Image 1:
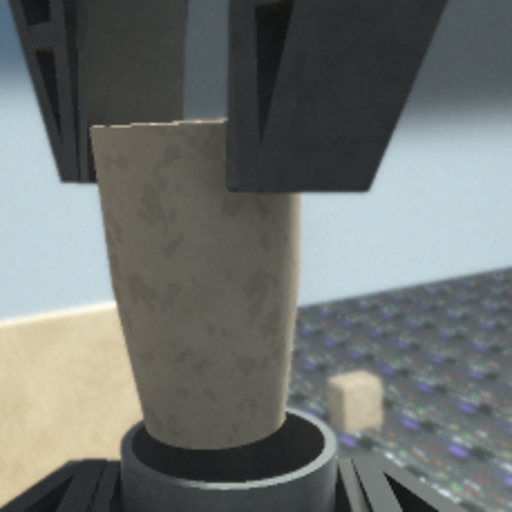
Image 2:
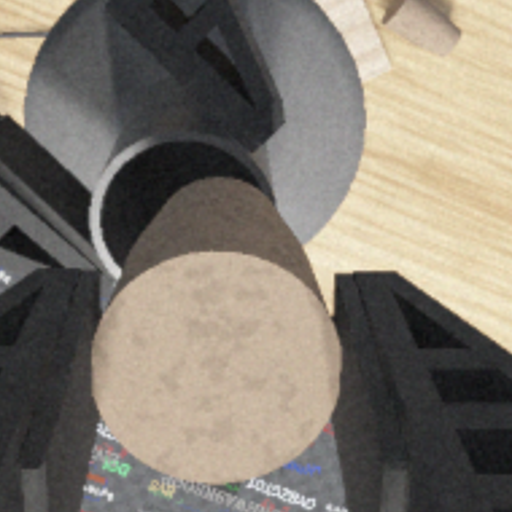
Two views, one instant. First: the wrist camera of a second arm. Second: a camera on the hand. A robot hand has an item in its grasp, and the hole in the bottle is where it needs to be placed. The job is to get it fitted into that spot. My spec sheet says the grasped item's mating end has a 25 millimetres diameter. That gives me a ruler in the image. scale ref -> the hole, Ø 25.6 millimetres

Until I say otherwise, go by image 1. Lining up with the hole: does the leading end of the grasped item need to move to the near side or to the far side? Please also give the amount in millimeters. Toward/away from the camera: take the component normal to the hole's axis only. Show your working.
Image 1: tip at x=215, y=417, hole at x=228, y=438
Image 2: tip at x=219, y=239, hole at x=184, y=220
Let g be the gap along the axis, d the offset away from image 1's camera, and s the offset to the right in image 1
s ≈ -1.8 mm
In image 1 it looks 2.9 mm out along the axis: 0.92 g + 0.39 d = 2.9
In image 2 it looks 5.6 mm across the axis (right is positive): 0.8 d - 0.6 s = 5.6
Solving: g = 0.8 mm, d = 5.6 mm
Final answer: 5.6 mm to the near side
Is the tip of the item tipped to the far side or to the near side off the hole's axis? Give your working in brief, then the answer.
If it were straight, the item would be seen about 68° from end-on
It's seen about 66° from end-on
Its rear end leans 68 - 66 = 2° to the near side, so its tip points to the far side
Final answer: Far side
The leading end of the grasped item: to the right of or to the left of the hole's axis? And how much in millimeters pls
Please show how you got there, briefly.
Tip at x=215, y=417, hole at x=228, y=438
Gap along the axis ≈ 0.8 mm
Pushed straight in, it lands at x=215, y=422
Its miss has a component of 13.0 px left
Scale that way ≈ 7.33 px/mm
Offset = 13.0 / 7.33 = 1.8 mm
Final answer: 1.8 mm left
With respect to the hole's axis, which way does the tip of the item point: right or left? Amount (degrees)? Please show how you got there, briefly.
Tip at x=215, y=417
30 mm back along its center line: x=201, y=203
If it were straight, that would be at x=211, y=202
The difference has a component of 9.8 px left
At about 7.67 px/mm, that's 9.8 / 7.67 = 1.3 mm
Its rear end leans asin(1.3 / 30) = 2° that way, so its tip points right
Final answer: 2° right
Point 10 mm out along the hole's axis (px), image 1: x=227, y=366
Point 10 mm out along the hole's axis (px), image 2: x=180, y=247
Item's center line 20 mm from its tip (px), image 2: x=218, y=292
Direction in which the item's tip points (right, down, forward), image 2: [-0.02, -0.18, 0.98]
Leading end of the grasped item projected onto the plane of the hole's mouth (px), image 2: x=219, y=237
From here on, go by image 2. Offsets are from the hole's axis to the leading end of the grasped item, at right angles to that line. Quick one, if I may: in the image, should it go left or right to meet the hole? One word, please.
left
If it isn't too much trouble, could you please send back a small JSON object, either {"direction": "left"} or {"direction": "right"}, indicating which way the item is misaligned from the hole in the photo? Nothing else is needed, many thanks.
{"direction": "right"}
